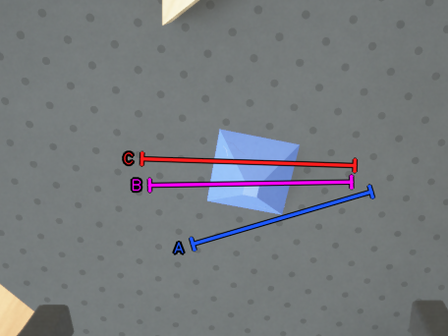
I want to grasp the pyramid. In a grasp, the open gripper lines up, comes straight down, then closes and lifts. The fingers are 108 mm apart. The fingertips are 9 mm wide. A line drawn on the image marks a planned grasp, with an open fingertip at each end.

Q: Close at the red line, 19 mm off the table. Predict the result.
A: The fingers miss it, and close on air.
